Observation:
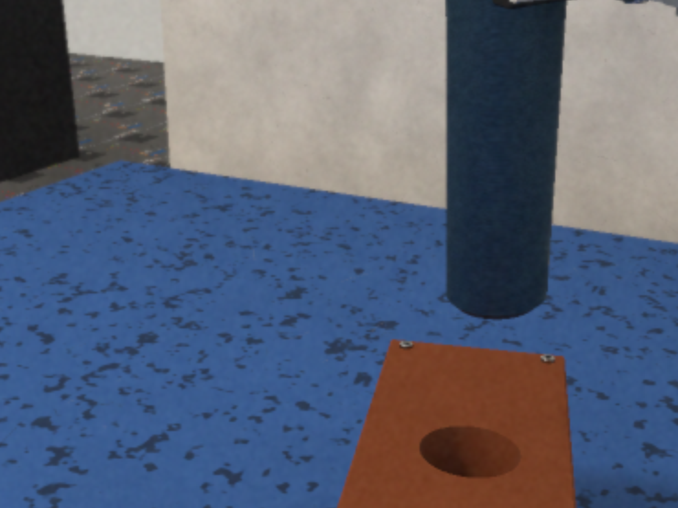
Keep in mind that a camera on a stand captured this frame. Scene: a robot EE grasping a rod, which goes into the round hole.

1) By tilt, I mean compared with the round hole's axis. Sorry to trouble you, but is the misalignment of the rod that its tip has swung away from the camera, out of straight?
Yes
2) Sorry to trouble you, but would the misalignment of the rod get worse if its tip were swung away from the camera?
Yes
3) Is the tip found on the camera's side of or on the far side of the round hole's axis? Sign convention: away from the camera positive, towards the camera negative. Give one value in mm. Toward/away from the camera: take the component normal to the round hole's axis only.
0.0
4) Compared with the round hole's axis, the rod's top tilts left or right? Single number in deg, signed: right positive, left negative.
-5
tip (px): (495, 300)
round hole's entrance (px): (469, 450)
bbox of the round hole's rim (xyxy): [419, 426, 520, 477]
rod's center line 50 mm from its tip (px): (503, 78)
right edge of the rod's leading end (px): (537, 301)
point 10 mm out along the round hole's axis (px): (473, 416)
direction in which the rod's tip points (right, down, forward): [0.08, 0.82, 0.57]
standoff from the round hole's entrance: 41.3 mm
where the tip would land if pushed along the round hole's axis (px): (477, 451)
